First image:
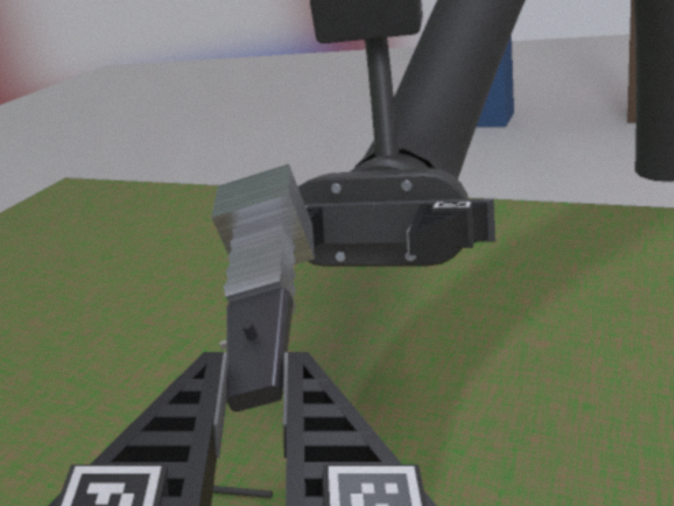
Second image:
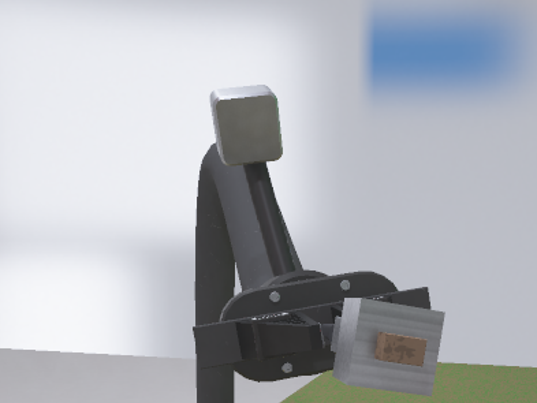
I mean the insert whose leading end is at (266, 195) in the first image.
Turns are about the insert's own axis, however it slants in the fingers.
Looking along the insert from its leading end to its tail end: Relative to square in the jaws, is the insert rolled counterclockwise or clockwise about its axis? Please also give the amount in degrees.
19° clockwise

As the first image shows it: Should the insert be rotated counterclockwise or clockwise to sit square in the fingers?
Clockwise

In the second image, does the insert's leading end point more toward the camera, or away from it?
Toward
